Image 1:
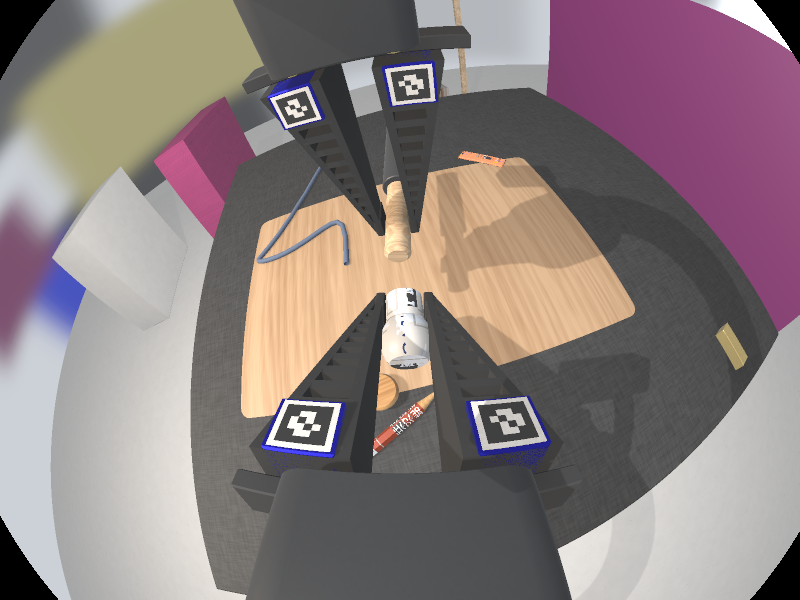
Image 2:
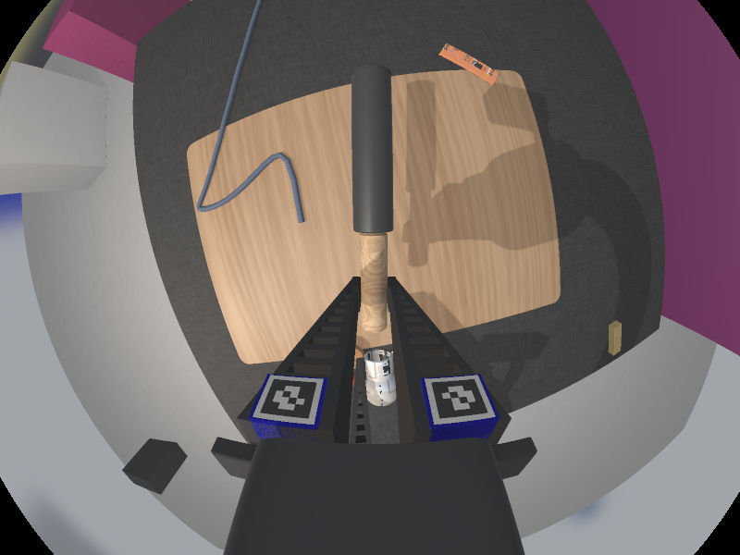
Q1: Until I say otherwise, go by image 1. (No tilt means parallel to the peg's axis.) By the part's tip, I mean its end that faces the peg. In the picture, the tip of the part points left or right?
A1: left
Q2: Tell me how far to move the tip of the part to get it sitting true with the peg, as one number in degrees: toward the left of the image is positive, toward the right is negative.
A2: -3.2°
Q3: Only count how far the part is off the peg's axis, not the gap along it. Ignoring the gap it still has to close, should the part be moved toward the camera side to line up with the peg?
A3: Yes
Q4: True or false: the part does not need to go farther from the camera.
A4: True
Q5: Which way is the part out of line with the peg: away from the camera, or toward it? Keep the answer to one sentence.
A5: It is out of line away from the camera.
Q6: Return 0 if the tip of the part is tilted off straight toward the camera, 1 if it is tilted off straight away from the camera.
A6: 1
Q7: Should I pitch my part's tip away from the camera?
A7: No.
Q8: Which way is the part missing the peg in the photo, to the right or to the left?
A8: It's missing it to the right.
